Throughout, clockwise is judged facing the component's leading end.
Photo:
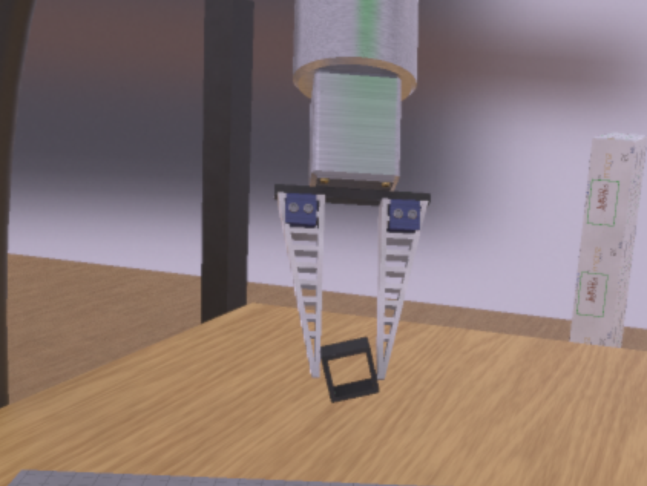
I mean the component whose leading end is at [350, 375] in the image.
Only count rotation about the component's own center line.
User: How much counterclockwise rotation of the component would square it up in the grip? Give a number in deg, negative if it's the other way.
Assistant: -15
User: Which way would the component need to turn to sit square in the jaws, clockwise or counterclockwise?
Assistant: clockwise
